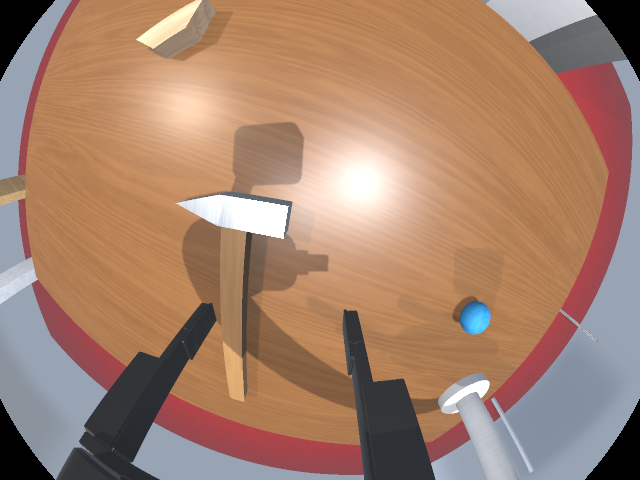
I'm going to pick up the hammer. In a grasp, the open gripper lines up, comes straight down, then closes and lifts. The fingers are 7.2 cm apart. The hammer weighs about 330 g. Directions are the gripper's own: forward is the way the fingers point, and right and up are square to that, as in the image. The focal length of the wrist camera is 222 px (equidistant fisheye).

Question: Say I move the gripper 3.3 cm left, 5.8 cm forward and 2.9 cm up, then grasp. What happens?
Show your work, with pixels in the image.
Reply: Open fingertips: (203, 233) and (292, 234)
Their height above the table: 1.4 cm
Way in: clear.
The fingers overlap it by 0.8 cm from their tips.
Width at the pads: 5.1 cm
Once gripped, the pads press on it about 10° from head-on.
Weight: about 330 g
Center of mass: (239, 234), 1.4 cm horizontally from the middle of where it's gripped
The pads can hold that.
Answer: It's held firmly, and lifts cleanly.

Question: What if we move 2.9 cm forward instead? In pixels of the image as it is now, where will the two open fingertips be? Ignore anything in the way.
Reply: (231, 287) and (339, 291)

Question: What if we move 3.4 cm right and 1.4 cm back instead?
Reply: (266, 333) and (412, 331)

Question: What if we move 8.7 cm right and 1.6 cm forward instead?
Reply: (365, 302) and (464, 295)

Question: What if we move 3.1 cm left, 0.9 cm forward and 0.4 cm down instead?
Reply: (181, 303) and (286, 313)

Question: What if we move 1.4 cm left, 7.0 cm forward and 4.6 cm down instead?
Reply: (241, 307) and (318, 311)

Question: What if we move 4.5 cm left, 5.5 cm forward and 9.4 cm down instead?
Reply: (217, 350) and (285, 358)

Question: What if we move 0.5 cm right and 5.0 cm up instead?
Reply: (205, 224) and (358, 225)
